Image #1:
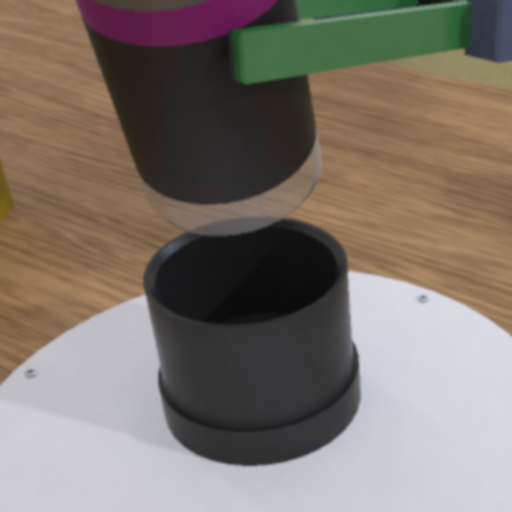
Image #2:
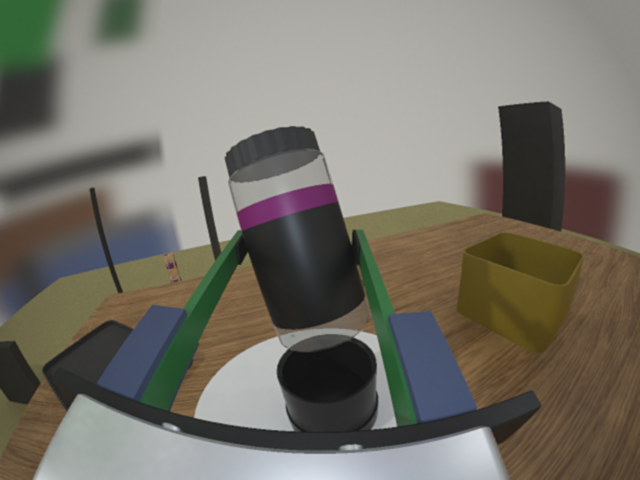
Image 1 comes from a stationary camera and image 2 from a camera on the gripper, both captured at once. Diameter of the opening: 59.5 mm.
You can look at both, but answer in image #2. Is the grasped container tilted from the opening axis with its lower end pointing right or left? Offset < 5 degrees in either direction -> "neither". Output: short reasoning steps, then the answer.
Lower end at [325, 328]
50 mm back along its center line: [299, 246]
If it were straight, that would be at [314, 248]
The difference has a component of 15.3 px left
At about 1.9 px/mm, that's 15.3 / 1.9 = 8.1 mm
Its back end leans asin(8.1 / 50) = 9° that way, so its lower end points right
=> Right
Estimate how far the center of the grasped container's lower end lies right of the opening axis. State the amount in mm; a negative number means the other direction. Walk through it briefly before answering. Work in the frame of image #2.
Lower end at [325, 328], opening at [326, 364]
Gap along the axis ≈ 31.7 mm
Pushed straight in, it lands at [330, 365]
Its miss has a component of 3.9 px right
Scale that way ≈ 1.53 px/mm
Offset = 3.9 / 1.53 = 2.5 mm
=> 2.5
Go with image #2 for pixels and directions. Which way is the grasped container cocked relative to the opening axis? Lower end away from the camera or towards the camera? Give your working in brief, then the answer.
If it were straight, the grasped container would be seen about 53° from end-on
It's seen about 66° from end-on
Its back end leans 66 - 53 = 13° away from the camera, so its lower end points towards the camera
=> Towards
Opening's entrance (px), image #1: [246, 267]
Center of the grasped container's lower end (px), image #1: [234, 175]
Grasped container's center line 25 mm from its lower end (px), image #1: [217, 111]
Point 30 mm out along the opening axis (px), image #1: [235, 185]
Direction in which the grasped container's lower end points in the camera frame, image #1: [0.07, 0.61, 0.79]
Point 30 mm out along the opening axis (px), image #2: [320, 329]
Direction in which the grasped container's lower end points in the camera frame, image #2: [0.29, 0.95, 0.08]
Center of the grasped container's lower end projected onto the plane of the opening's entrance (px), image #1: [245, 262]
